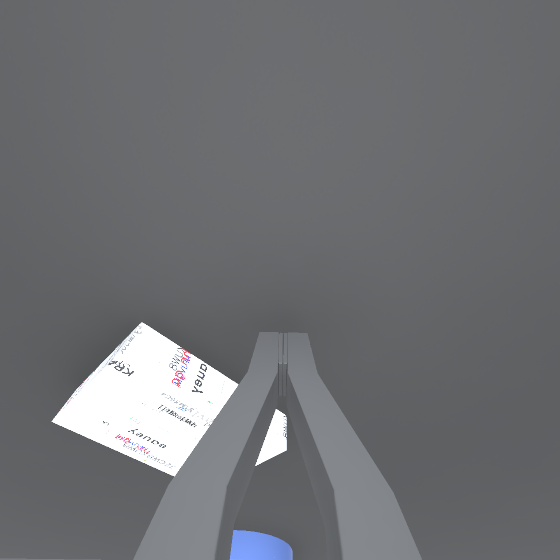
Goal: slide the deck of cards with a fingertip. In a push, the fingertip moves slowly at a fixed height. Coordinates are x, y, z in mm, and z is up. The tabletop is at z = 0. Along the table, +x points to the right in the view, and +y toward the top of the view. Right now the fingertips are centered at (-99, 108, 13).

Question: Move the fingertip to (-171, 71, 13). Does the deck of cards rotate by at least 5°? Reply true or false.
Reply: true

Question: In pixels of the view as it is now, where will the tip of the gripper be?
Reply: (122, 407)

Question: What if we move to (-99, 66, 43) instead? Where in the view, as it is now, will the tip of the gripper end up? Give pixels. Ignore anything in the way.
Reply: (281, 499)

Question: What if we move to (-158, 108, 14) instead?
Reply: (126, 348)
